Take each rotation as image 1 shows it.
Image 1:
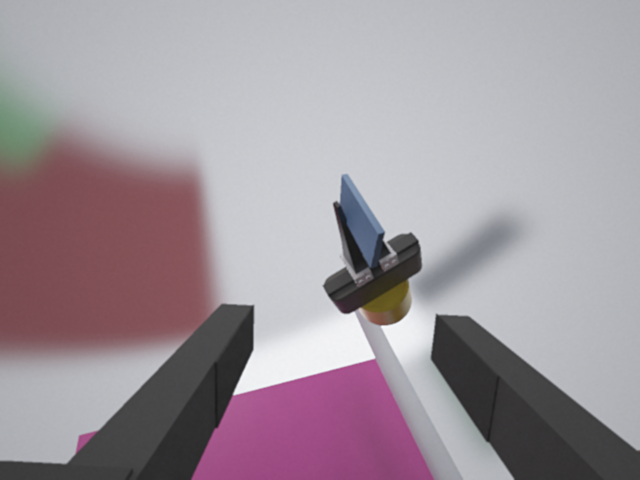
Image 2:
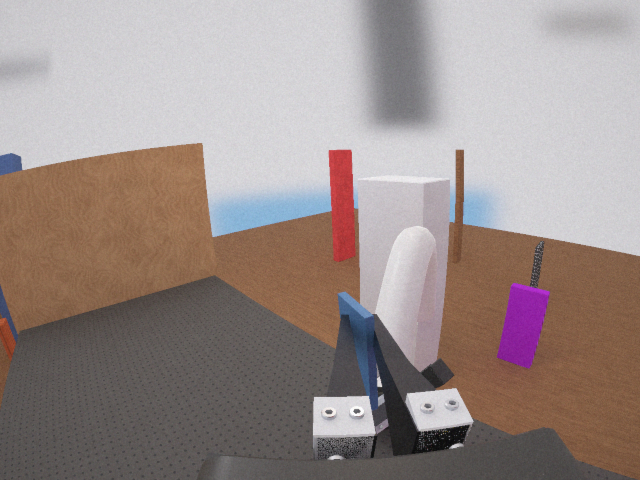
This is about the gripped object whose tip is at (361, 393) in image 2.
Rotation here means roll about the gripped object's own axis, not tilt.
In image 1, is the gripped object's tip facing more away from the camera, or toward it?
toward

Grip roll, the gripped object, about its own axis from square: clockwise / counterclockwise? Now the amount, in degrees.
20 deg clockwise
